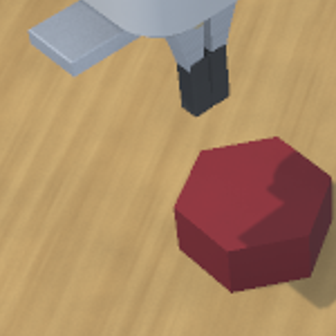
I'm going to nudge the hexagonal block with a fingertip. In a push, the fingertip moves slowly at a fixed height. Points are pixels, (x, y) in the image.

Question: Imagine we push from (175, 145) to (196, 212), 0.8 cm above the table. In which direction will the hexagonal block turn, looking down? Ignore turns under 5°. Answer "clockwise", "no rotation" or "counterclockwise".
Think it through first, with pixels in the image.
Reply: In the image, it goes mostly down.
The center of mass is at (254, 213). Projected to the push's height, it's at (255, 219).
The push's line passes left of the center of mass.
Pushing down, left of the center of mass, turns it counterclockwise.
Answer: counterclockwise
